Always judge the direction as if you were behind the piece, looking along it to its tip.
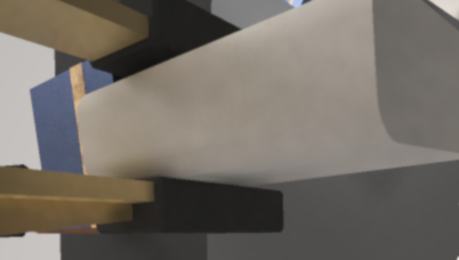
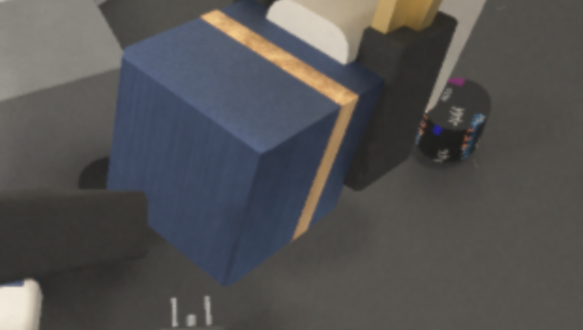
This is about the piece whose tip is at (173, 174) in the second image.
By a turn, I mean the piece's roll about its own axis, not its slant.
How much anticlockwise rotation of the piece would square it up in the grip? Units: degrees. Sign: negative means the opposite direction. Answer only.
-4.9
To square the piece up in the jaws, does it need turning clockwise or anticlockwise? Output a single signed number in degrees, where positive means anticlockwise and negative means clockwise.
-4.9
